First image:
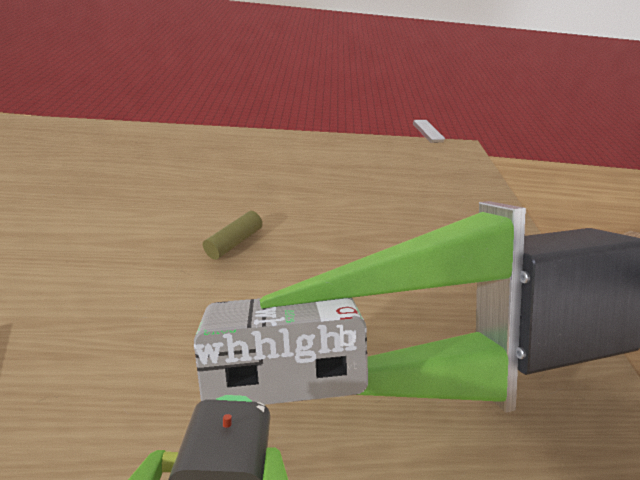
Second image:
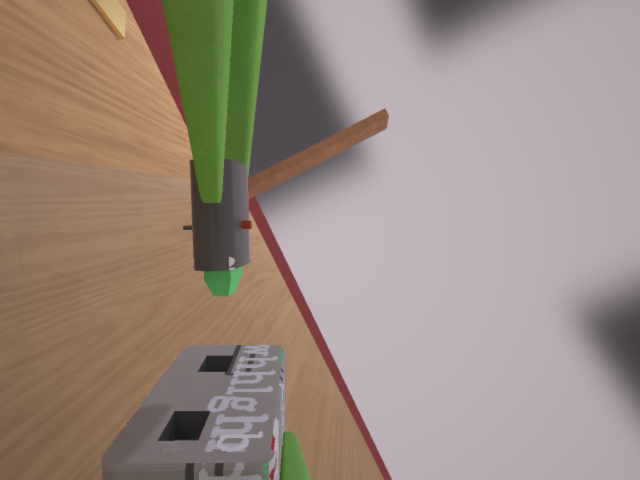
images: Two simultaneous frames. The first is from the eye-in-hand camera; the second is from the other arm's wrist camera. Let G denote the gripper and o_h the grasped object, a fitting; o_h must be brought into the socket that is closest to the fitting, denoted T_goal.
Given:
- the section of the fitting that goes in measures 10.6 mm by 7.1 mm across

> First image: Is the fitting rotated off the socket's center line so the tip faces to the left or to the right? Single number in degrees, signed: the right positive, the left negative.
3
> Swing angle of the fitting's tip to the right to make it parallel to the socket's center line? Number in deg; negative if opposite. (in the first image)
-3
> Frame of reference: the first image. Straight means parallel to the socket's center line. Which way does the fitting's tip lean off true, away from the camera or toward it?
Toward
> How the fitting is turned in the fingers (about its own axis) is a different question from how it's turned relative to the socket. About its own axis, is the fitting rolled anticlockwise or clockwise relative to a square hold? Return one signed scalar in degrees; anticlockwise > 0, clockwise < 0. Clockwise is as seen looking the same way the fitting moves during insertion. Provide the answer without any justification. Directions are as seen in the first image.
-5
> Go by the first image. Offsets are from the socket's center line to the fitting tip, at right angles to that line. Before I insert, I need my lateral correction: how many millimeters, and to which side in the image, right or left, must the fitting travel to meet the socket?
1 mm, right
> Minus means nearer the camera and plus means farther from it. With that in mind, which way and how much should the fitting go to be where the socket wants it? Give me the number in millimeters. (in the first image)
+2 mm
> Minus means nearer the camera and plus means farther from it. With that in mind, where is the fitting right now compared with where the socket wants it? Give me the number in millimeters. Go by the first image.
-2 mm
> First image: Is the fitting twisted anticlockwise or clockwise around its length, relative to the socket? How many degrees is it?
Clockwise, 8°
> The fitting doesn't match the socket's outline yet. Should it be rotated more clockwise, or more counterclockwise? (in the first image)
It should be rotated more counterclockwise.
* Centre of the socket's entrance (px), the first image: (241, 376)
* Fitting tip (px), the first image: (235, 400)
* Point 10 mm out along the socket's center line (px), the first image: (240, 391)
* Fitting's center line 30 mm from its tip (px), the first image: (218, 474)
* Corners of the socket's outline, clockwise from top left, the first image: (224, 367), (257, 364), (258, 384), (226, 387)
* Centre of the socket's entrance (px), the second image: (216, 363)
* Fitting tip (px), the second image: (224, 294)
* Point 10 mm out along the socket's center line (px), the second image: (215, 327)
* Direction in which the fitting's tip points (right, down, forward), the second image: [0.02, 1.00, 0.06]
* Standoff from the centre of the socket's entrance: 19 mm
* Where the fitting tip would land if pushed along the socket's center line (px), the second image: (225, 362)
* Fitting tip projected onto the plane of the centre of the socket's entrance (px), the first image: (239, 370)
